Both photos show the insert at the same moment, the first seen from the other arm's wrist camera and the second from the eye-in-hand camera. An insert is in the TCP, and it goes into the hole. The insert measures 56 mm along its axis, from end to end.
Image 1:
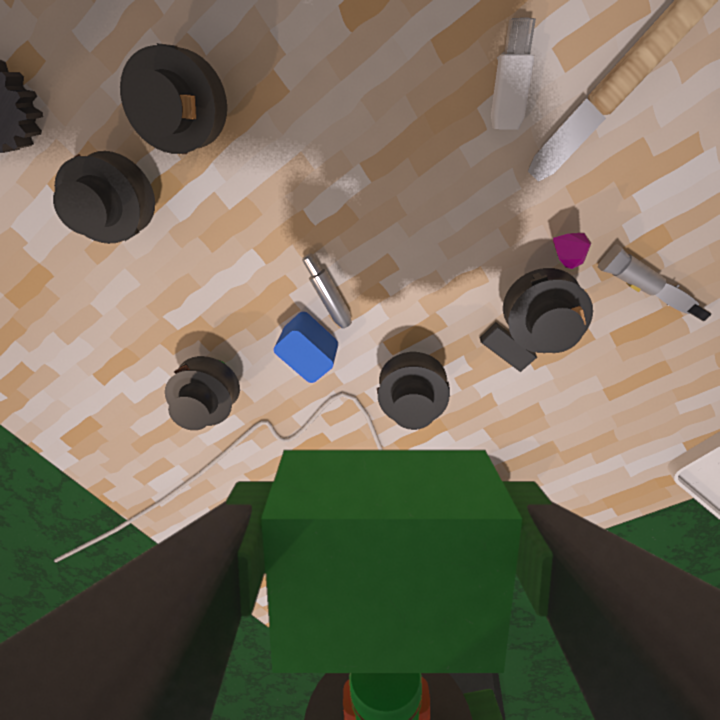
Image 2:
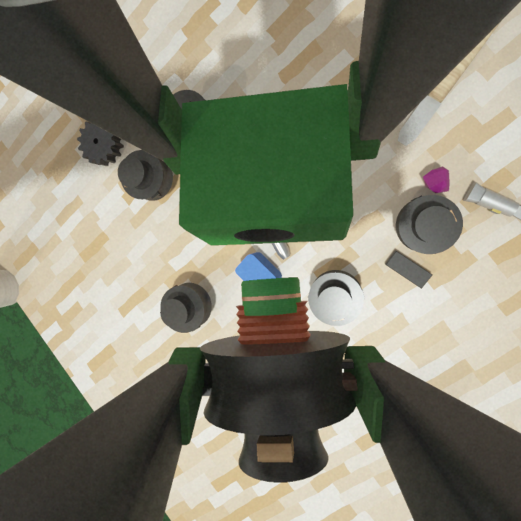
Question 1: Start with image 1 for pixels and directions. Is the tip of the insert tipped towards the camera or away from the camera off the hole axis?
Towards
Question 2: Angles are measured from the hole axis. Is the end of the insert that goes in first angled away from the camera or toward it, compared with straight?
toward
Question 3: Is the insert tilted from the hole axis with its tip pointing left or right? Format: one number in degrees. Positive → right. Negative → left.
-3
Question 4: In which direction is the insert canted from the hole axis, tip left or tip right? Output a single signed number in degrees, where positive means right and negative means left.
-3
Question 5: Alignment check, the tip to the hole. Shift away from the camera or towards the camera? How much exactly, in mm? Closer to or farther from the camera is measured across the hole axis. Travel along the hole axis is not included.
Away, 1.9 mm
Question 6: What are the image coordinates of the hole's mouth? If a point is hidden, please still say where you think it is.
[377, 624]
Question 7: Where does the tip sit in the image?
[385, 675]
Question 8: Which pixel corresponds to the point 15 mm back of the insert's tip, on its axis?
[386, 711]
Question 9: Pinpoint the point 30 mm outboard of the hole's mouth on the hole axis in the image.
[376, 708]
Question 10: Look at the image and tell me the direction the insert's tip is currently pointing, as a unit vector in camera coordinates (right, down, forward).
[-0.05, -0.93, -0.37]
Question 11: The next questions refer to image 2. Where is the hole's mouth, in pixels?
[264, 236]
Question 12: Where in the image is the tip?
[270, 279]
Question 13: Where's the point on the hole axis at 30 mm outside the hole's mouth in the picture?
[264, 325]
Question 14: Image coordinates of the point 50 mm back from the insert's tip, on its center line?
[281, 436]
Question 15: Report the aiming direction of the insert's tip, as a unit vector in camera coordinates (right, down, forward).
[-0.07, -0.99, 0.08]
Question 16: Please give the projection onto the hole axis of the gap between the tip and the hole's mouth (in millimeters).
15.1 mm
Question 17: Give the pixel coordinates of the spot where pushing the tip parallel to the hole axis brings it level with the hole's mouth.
[269, 234]
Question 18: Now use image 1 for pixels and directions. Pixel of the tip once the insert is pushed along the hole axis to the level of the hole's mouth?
[386, 630]
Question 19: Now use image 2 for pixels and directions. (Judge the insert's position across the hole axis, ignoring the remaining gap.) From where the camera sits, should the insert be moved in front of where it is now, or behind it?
behind
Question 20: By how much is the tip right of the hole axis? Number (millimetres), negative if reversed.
1.8
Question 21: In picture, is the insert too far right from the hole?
Yes
